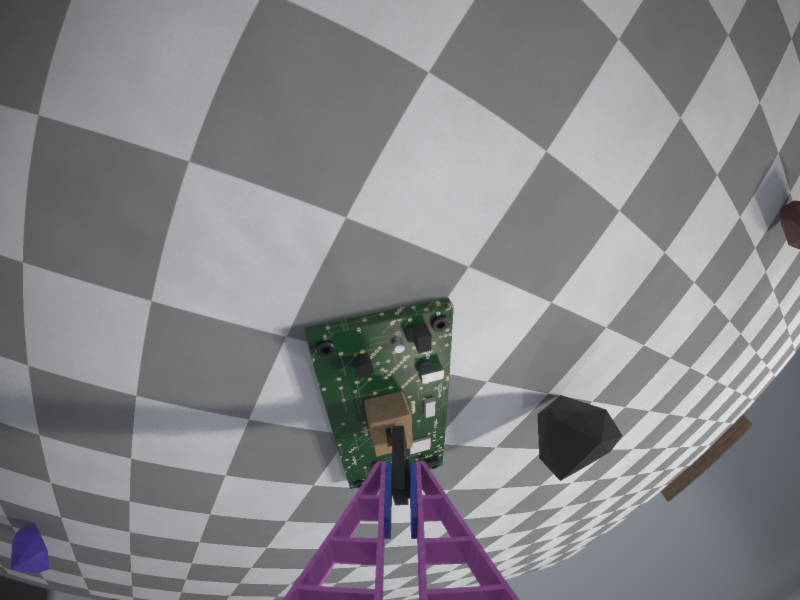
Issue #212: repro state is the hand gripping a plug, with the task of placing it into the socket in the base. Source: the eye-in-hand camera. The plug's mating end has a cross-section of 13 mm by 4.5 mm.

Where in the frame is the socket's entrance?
(393, 436)
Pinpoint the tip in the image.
(399, 434)
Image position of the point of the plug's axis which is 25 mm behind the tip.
(399, 491)
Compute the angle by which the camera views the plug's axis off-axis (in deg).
57°
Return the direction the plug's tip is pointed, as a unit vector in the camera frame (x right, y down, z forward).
[0.00, -0.63, 0.78]
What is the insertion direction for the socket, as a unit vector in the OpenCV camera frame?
[-0.27, -0.60, 0.75]
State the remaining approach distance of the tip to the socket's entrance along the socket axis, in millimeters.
1 mm
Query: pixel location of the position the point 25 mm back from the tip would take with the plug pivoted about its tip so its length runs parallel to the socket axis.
(418, 488)
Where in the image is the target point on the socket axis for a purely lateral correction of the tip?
(393, 438)
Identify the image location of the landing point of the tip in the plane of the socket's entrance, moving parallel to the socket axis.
(398, 431)
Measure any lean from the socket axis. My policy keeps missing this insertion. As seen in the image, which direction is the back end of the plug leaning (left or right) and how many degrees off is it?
Left, 16 degrees
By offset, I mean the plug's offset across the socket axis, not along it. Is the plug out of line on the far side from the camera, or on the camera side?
On the camera side, 2 mm.
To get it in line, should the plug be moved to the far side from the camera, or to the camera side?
To the far side from the camera, 2 mm.
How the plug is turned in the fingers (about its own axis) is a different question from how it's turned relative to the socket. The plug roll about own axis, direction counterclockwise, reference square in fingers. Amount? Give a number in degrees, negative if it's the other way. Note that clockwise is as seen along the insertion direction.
5
